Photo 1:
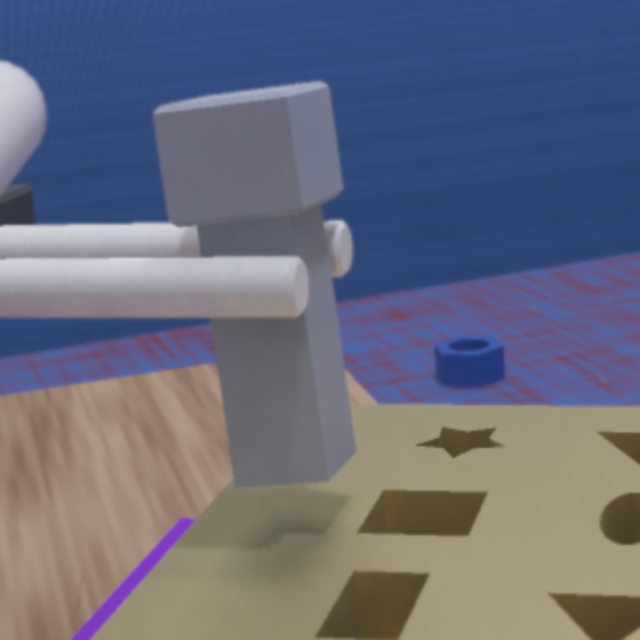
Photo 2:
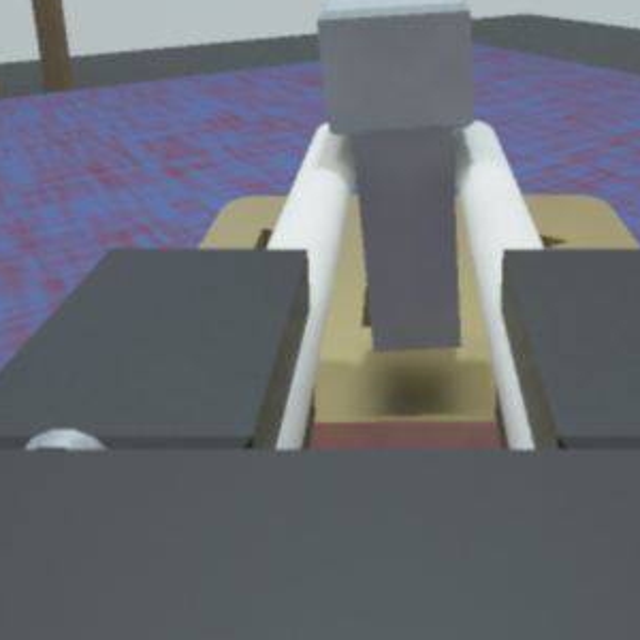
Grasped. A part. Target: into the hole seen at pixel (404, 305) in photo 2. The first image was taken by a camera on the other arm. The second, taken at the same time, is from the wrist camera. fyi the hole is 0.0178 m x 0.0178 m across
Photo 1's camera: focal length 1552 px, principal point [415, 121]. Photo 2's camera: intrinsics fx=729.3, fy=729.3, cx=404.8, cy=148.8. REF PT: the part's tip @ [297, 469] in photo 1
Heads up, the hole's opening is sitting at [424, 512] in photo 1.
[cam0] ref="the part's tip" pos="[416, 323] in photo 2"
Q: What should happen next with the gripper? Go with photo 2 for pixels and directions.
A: Swing the part's upper end 4° right and 5° away from the camera, pivoting on its bottom. Shift the part 0.0024 m left and 0.0199 m away from the camera. Then slide it straight in.
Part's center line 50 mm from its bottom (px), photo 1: [252, 162]
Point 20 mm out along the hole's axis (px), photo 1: [415, 391]
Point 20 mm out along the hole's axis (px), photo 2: [404, 219]
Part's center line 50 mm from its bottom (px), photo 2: [398, 63]
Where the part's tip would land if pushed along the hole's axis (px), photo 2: [416, 358]
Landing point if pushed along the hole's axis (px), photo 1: [300, 514]
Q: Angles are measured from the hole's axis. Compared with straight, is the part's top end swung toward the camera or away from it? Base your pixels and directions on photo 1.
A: The top end is swung away from the camera.
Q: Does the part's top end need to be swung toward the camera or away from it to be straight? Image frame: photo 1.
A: The top end needs to be swung toward the camera.
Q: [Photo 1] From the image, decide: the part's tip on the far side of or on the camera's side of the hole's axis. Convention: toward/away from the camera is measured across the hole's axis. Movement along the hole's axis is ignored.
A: Far side
